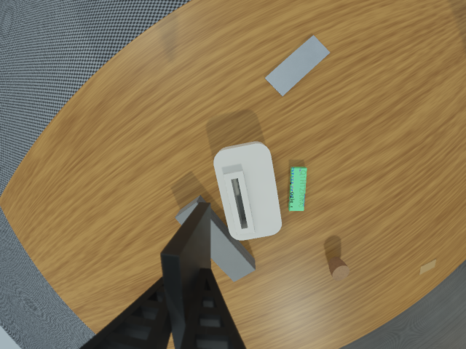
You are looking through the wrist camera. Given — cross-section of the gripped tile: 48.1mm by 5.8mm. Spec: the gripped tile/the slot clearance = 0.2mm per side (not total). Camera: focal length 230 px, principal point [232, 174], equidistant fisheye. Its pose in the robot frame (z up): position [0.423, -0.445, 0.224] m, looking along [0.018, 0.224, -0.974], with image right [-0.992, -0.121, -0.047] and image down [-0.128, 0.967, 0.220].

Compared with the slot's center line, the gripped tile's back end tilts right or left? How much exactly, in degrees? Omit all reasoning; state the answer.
2° left
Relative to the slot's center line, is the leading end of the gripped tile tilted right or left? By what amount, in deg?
2° right
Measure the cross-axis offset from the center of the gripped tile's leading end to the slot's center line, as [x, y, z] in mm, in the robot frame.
[-17.7, 6.7, 0.0]
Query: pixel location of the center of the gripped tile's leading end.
[205, 245]
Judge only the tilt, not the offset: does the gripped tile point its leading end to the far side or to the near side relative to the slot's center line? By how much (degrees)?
3° to the far side
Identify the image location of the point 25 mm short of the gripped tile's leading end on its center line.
[195, 270]
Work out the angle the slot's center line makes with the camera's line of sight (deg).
20
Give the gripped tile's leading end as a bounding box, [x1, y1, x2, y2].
[199, 201, 211, 282]
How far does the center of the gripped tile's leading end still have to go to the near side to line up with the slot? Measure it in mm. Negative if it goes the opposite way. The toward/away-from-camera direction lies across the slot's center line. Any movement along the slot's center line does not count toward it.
-6.1
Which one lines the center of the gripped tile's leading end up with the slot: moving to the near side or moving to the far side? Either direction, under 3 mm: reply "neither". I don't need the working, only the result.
Far side
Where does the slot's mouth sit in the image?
[239, 204]
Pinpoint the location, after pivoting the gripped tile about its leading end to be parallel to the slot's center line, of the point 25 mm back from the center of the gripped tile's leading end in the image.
[197, 273]
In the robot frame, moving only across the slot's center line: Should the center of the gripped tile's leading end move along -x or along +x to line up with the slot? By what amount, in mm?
17.7 mm -x
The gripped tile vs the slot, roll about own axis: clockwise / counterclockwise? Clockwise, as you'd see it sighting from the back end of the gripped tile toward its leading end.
Clockwise
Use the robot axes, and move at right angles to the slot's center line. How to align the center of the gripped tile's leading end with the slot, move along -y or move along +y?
+y
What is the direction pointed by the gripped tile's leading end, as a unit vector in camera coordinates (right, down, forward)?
[0.07, -0.16, 0.98]
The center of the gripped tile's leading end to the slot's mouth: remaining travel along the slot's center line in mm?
Can't tell exactly from this far: about 75 to 97 mm. A closer look would help.
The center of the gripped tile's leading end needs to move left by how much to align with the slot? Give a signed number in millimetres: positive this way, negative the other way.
-17.9
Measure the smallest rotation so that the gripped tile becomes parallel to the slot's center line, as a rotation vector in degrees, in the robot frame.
[-3, -2, 0]
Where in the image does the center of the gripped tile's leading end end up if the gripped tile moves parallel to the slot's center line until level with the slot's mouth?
[220, 194]
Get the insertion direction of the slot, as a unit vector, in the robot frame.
[0.00, 0.00, -1.00]
